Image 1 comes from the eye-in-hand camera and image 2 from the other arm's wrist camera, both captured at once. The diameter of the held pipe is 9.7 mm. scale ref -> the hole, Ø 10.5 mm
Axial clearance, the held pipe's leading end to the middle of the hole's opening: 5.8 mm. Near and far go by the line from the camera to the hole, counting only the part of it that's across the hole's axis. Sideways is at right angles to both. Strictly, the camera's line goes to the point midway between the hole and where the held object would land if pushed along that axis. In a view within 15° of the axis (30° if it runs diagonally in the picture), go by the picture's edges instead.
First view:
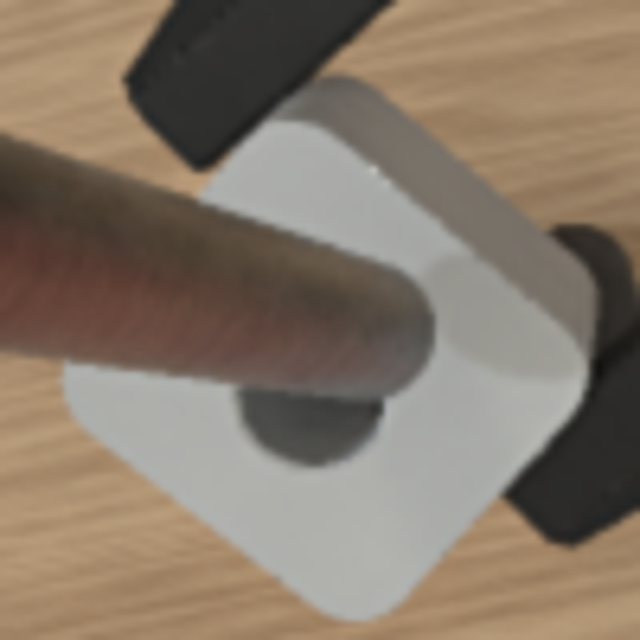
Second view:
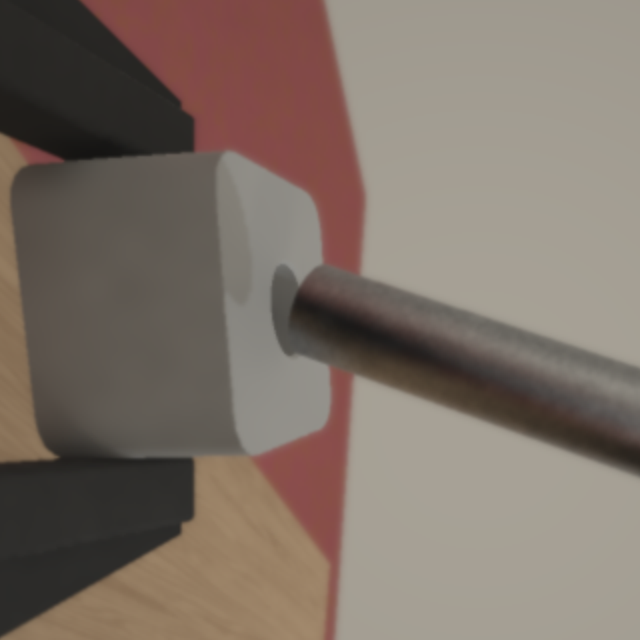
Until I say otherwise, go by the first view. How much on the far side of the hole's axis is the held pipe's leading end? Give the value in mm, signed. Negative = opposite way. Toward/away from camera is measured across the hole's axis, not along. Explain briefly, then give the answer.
The first view: leading end at (367,331), hole at (310,399)
The second view: leading end at (315,310), hole at (290,310)
Let g be the gap along the axis, d the offset away from the first view's camera, and s the offset to the right in the first view
s ≈ 1.2 mm
In the first view it looks -5.9 mm out along the axis: 0.34 g + 0.94 d - 0.01 s = -5.9
In the second view it looks 2.4 mm out along the axis: 0.93 g + 0.35 d - 0.05 s = 2.4
Solving: g = 5.8 mm, d = -8.4 mm
Final answer: -8.4
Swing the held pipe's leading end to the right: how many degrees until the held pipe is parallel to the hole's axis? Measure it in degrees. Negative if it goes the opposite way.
-18
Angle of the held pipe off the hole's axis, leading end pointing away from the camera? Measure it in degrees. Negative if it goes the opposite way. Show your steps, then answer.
Leading end at (367,331)
50 mm back along its center line: (31,252)
If it were straight, that would be at (217,611)
The difference has a component of 203.2 px nearer to the camera
At about 19.81 px/mm, that's 203.2 / 19.81 = 10.3 mm
Its rear end leans asin(10.3 / 50) = 12° that way, so its leading end points further from the camera
Final answer: +12
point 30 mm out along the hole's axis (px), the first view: (226,548)
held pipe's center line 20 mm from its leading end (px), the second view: (495,372)
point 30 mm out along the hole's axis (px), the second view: (552,299)
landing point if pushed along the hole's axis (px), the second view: (260,312)
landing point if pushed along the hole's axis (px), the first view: (378,309)
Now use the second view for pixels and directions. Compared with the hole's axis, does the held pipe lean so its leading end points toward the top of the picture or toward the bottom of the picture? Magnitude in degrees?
19° up
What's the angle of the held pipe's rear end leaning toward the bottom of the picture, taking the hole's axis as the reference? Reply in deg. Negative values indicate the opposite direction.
+19
